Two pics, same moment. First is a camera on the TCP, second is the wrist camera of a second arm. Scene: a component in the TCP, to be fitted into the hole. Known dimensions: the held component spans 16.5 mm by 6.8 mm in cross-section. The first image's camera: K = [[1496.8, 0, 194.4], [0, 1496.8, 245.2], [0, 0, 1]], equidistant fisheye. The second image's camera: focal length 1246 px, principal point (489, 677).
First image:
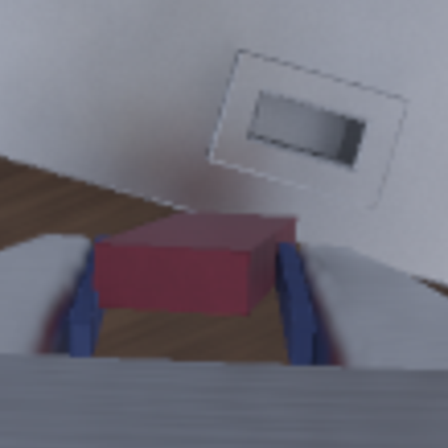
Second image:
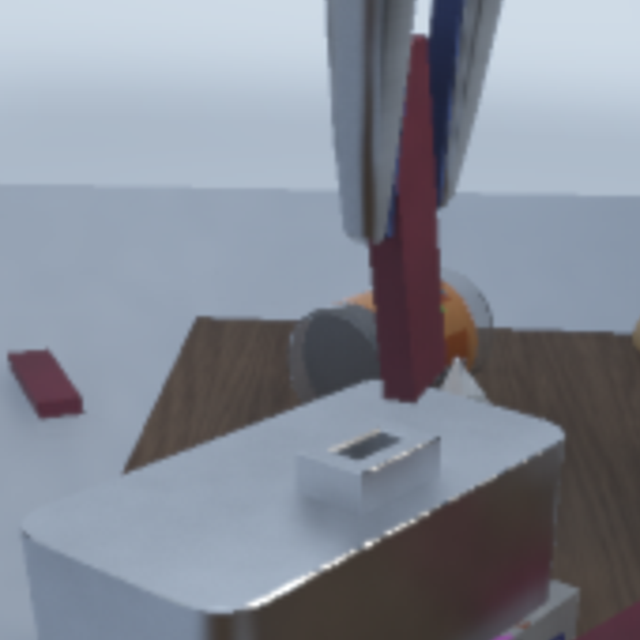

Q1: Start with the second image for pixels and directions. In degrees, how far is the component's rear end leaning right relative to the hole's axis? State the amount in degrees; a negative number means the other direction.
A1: -6

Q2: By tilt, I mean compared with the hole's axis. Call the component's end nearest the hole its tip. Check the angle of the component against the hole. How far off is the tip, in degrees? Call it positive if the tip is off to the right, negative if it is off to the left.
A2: +6°

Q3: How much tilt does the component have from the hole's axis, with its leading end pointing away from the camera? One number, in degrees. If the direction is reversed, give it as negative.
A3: 8

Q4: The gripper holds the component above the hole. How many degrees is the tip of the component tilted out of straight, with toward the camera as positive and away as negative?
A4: -8°

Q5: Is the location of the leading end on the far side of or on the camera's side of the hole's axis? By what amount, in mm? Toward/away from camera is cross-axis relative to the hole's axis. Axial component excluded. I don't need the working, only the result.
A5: camera's side, 17 mm

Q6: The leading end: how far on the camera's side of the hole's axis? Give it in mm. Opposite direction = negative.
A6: 17

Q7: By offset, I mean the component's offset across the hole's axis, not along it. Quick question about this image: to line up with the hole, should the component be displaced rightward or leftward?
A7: It should be displaced leftward.

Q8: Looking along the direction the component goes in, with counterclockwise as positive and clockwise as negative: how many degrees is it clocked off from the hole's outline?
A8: 14°

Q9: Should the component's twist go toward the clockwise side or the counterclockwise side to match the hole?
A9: clockwise

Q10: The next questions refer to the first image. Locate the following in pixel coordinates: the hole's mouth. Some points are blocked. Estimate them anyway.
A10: (309, 130)

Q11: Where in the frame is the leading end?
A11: (239, 237)

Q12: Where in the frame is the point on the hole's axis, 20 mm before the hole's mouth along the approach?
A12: (322, 135)

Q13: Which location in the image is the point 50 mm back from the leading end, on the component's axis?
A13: (186, 269)

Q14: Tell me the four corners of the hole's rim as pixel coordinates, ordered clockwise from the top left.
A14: (264, 92), (367, 122), (354, 167), (251, 137)

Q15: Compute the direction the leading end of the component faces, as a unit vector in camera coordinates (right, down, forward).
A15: [0.15, -0.08, 0.99]

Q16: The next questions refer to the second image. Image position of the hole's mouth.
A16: (369, 443)

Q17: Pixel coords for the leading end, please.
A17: (415, 383)

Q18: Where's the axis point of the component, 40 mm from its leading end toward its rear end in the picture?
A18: (399, 177)

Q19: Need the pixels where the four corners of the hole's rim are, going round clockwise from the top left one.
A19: (330, 450), (380, 428), (407, 437), (357, 459)

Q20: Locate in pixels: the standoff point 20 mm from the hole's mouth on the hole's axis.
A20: (370, 353)

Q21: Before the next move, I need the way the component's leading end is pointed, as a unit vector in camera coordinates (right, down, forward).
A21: [0.03, 0.76, 0.65]

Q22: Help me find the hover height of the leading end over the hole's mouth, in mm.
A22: 20 mm

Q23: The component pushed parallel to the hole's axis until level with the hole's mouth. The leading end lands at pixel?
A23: (413, 475)

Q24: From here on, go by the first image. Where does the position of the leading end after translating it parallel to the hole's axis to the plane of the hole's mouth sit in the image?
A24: (233, 223)

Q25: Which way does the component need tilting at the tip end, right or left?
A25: Left

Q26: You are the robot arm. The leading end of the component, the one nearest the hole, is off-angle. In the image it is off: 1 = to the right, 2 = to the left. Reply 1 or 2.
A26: 1
